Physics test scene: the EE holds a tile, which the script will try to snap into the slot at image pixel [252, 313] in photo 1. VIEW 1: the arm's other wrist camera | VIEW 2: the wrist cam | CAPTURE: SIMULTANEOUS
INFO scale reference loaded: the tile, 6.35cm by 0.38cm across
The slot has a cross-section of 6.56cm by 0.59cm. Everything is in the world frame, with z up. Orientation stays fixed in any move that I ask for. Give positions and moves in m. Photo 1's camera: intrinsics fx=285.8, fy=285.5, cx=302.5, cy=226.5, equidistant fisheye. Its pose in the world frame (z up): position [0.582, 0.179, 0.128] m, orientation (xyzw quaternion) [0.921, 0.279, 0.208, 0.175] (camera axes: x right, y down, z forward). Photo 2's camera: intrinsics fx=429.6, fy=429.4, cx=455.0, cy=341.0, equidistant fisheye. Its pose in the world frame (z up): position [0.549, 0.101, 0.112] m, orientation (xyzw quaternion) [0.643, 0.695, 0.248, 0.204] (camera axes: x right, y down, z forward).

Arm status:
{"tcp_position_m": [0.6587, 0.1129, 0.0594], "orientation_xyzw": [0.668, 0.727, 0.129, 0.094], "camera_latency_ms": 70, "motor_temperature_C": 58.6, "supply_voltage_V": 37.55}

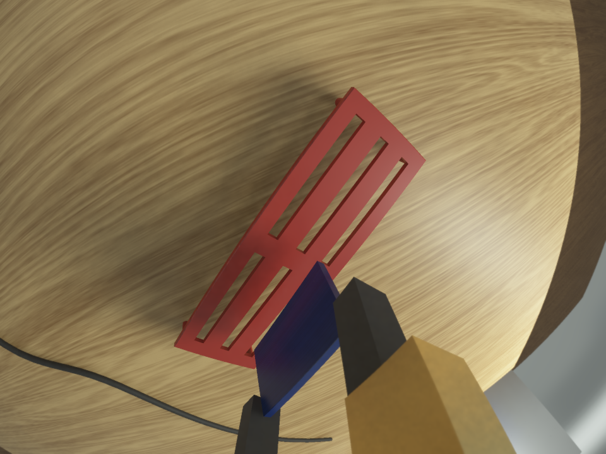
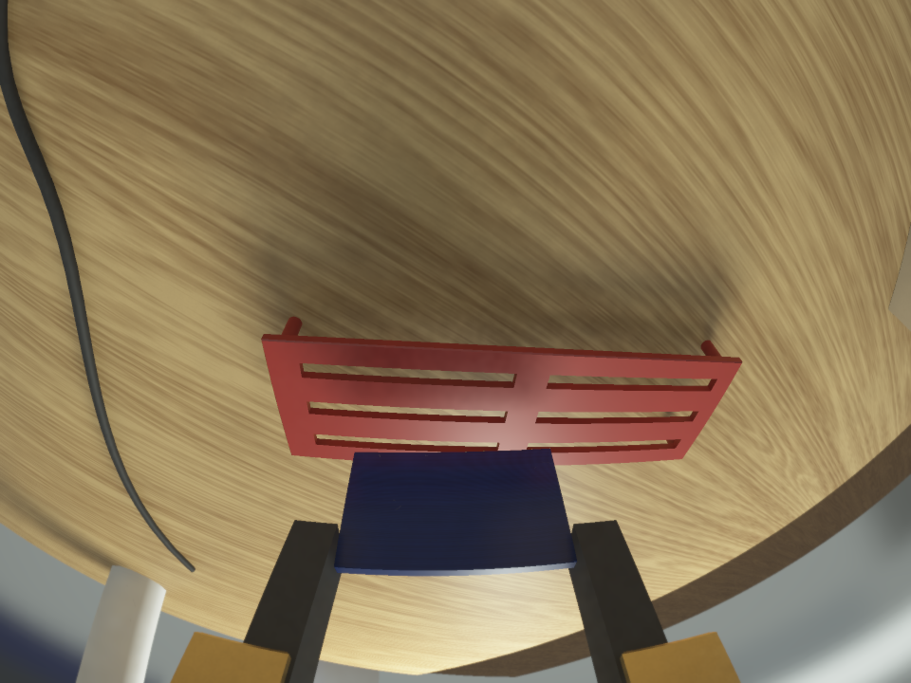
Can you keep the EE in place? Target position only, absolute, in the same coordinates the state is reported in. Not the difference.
[0.6587, 0.1129, 0.0594]
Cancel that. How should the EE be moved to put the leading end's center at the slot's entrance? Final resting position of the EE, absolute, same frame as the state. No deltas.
[0.6507, 0.0976, 0.0492]
